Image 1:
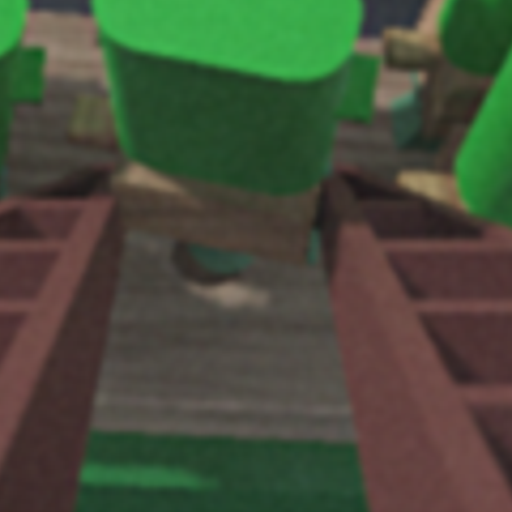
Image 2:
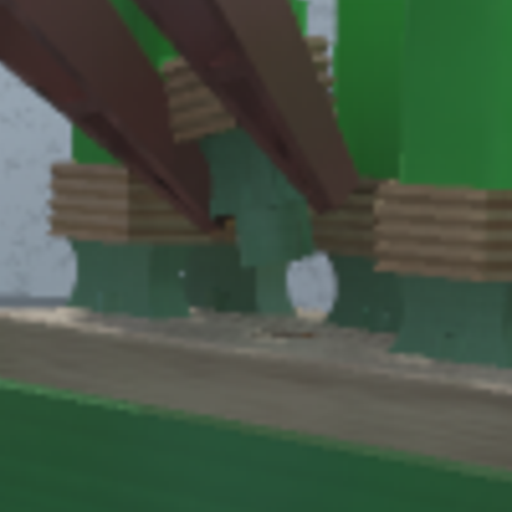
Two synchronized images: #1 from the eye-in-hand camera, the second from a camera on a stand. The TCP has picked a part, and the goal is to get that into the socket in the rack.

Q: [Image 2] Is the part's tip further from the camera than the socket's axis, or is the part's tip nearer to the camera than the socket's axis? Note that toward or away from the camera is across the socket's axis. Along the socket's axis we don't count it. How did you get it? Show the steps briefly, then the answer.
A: Image 2: tip at [274, 263], socket at [284, 334]
Image 1: tip at [225, 237], socket at [207, 251]
Let g be the gap along the axis, d the offset away from image 2's camera, and s the offset to the right in image 2
s ≈ -1.7 mm
In image 2 it looks 9.4 mm out along the axis: 1.0 g + 0.09 d = 9.4
In image 1 it looks 1.4 mm across the axis (right is positive): -0.92 d + 0.38 s = 1.4
Solving: g = 9.6 mm, d = -2.2 mm
=> nearer

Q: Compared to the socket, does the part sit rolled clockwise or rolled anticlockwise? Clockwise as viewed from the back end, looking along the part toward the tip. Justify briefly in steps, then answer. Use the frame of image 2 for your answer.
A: Across its tip, its midline runs from [242, 268] to [305, 259]
Matched to the socket, that would run from [246, 267] to [301, 259]
So it's rolled about 12° clockwise
=> clockwise

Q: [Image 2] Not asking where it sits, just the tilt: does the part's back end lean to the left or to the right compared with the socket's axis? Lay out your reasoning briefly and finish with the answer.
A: Tip at [274, 263]
10 mm back along its center line: [263, 190]
If it were straight, that would be at [276, 189]
The difference has a component of 13.5 px to the left
At about 7.5 px/mm, that's 13.5 / 7.5 = 1.8 mm
Its back end leans asin(1.8 / 10) = 10° that way, so its tip points to the right
=> left
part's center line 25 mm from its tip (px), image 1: [225, 148]
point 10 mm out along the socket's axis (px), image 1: [220, 213]
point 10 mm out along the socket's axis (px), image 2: [287, 260]
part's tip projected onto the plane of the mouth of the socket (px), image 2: [271, 335]
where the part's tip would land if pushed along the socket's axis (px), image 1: [212, 273]

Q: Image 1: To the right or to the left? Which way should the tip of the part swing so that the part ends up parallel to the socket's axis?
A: left

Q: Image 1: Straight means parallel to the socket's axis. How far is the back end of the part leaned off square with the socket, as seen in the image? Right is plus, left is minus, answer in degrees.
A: -7°

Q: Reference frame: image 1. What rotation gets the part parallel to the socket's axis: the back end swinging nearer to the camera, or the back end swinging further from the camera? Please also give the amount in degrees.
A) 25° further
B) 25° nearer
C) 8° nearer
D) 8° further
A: D

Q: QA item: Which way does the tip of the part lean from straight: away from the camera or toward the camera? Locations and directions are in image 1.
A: The tip leans 8° away from the camera.
